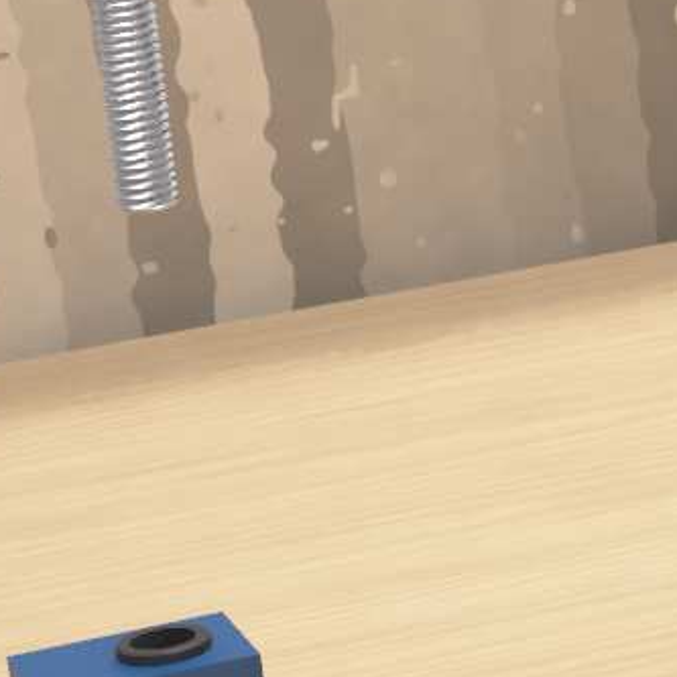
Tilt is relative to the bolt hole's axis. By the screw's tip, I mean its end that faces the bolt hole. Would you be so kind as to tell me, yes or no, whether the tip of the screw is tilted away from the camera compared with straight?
Yes
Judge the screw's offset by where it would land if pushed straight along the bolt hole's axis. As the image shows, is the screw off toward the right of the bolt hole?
Yes
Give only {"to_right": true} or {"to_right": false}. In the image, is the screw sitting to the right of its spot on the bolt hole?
{"to_right": true}
